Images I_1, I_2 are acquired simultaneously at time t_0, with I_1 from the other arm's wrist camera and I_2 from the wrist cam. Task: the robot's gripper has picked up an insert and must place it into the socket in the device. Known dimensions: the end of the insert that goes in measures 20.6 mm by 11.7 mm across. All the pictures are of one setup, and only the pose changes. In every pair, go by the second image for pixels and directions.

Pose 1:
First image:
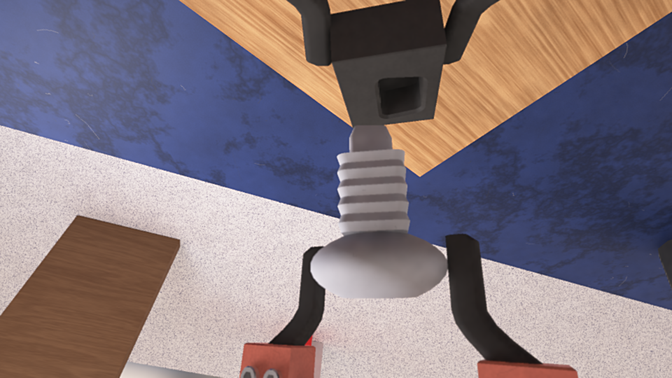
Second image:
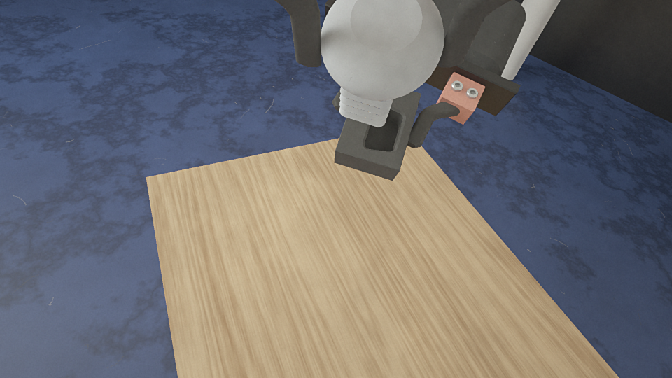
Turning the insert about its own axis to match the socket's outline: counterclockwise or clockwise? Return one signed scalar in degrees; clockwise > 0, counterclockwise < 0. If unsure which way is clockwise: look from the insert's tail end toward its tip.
-1
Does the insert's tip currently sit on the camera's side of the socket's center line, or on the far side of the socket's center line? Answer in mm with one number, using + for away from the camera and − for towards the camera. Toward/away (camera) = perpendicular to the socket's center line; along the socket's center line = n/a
2.0
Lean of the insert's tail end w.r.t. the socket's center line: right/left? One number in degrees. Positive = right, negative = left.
-1
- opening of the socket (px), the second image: x=385, y=128
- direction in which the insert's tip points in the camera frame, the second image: [-0.01, 0.26, 0.97]
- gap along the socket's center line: 12.8 mm

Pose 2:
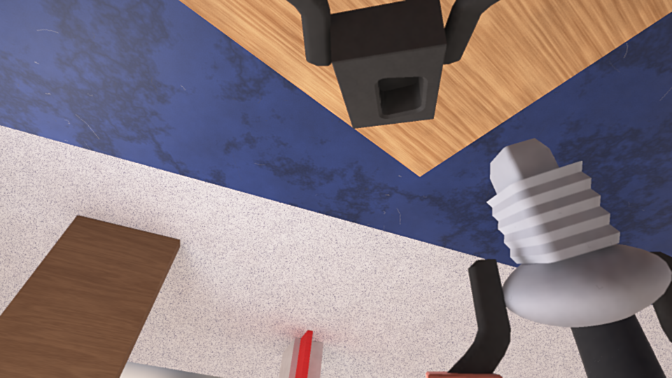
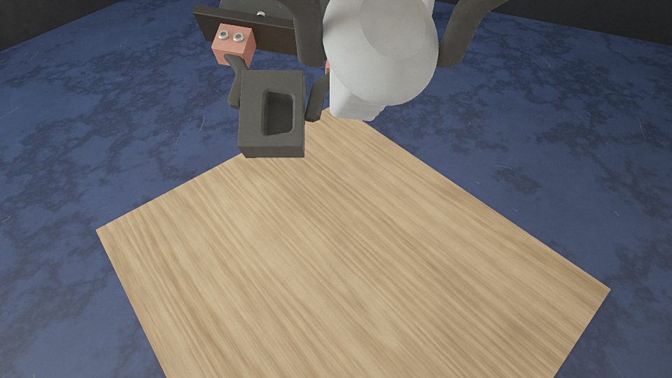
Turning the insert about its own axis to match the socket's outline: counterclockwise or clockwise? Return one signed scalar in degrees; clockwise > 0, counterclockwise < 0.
0
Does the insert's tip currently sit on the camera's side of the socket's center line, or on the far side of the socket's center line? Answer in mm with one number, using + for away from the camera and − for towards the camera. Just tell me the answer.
-6.1
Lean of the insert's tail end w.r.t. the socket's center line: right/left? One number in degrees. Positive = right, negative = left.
14
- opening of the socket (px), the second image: x=278, y=112
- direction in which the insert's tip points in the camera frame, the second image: [-0.26, 0.17, 0.95]
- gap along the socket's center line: 20.2 mm
